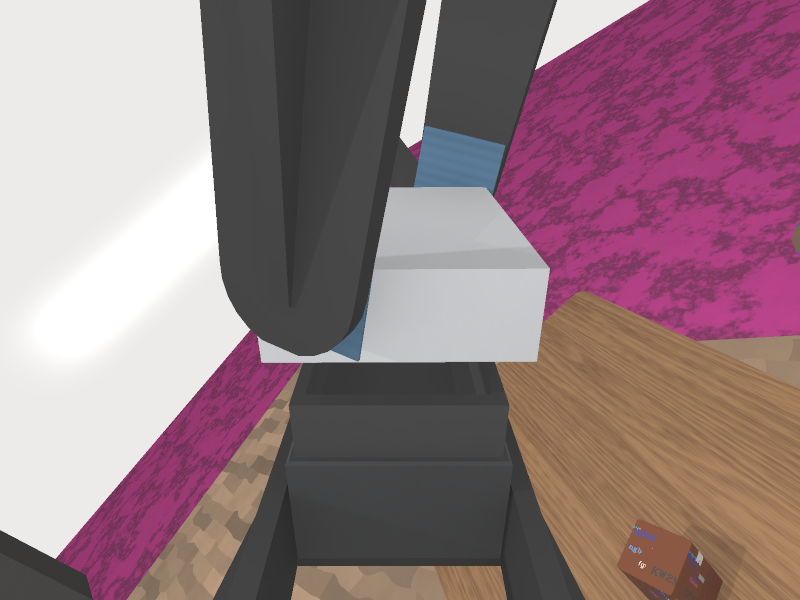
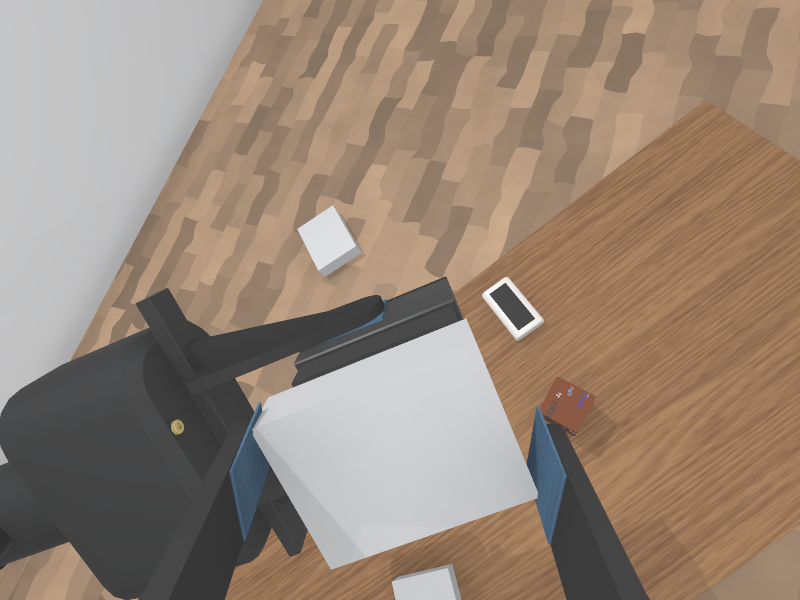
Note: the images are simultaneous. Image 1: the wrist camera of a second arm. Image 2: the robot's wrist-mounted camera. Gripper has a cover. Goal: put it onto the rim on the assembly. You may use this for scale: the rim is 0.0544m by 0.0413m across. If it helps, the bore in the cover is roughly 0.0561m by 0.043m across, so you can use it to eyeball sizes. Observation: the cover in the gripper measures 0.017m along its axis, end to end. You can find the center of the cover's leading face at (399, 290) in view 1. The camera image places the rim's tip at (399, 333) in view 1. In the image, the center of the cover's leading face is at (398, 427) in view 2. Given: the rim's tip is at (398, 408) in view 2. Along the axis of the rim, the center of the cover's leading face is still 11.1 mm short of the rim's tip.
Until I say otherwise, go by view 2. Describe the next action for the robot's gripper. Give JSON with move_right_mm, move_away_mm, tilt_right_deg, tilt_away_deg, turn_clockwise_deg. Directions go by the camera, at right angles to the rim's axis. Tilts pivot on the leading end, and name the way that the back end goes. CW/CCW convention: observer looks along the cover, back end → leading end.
{"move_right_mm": 0.0, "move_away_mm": 0.0, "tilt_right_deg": 0, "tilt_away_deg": 0, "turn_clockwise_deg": 0}

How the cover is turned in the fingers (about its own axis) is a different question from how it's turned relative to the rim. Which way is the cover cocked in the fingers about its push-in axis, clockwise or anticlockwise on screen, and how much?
anticlockwise, 24°

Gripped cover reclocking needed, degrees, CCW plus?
-24°

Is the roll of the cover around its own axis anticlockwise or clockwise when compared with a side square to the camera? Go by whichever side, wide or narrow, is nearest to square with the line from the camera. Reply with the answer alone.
anticlockwise
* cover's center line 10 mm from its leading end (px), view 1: (398, 249)
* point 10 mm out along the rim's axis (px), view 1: (399, 295)
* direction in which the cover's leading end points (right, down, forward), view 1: [0.00, 0.91, 0.42]
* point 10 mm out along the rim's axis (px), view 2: (398, 425)
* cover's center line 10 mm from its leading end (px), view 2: (398, 447)
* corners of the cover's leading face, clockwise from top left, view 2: (268, 396), (466, 318), (523, 457), (339, 523)
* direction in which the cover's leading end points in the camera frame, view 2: [0.01, -0.27, 0.96]
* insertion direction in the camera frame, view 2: [0.01, -0.28, 0.96]
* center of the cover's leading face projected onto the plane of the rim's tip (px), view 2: (398, 408)
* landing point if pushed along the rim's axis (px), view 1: (399, 333)

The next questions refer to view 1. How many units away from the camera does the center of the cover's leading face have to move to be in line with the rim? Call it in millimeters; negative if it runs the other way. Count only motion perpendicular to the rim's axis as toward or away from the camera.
0
